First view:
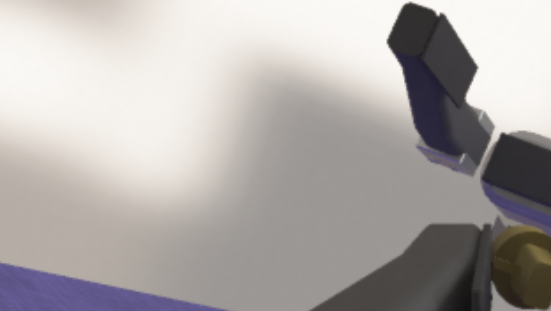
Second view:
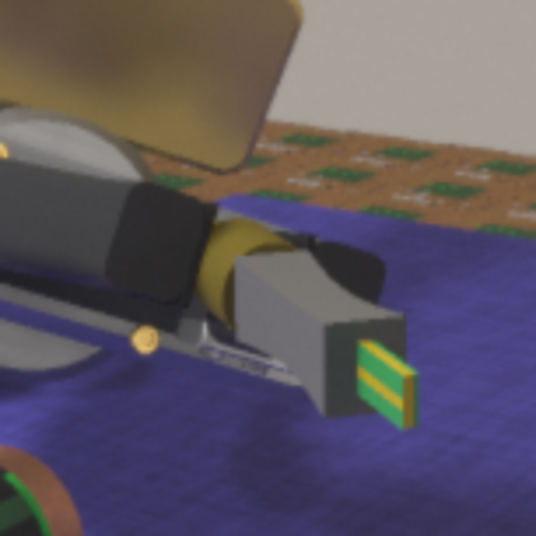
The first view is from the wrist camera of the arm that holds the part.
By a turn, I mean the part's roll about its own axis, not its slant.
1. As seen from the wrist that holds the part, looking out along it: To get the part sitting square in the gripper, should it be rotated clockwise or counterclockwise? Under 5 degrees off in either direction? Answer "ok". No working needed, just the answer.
counterclockwise

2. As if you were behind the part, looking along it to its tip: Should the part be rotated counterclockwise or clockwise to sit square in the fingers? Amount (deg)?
counterclockwise, 21 degrees

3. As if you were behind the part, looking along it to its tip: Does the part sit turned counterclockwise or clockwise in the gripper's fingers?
clockwise

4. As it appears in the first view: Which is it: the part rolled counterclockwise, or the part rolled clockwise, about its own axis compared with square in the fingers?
clockwise
